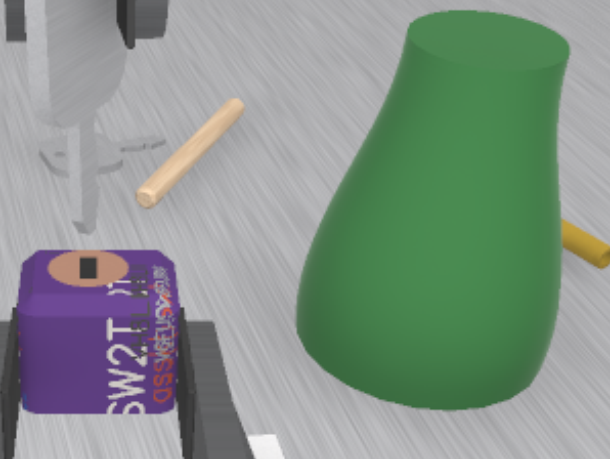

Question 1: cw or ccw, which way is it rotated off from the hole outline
cw

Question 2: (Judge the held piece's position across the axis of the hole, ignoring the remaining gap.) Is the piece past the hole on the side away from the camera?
No

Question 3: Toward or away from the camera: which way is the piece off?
Toward the camera

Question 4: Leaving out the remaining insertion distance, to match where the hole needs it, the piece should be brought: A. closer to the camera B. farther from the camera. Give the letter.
B
